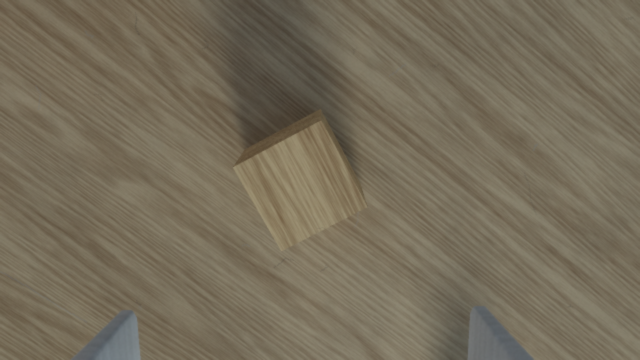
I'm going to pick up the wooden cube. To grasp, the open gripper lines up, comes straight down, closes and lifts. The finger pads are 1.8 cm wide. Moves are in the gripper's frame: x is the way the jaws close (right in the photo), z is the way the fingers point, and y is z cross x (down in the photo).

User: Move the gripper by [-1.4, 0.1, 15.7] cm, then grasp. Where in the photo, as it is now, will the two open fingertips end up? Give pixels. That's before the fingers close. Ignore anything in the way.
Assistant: [206, 181] and [355, 179]

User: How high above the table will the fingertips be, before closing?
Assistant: 4.4 cm

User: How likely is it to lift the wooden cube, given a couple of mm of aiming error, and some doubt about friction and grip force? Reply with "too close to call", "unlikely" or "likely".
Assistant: unlikely
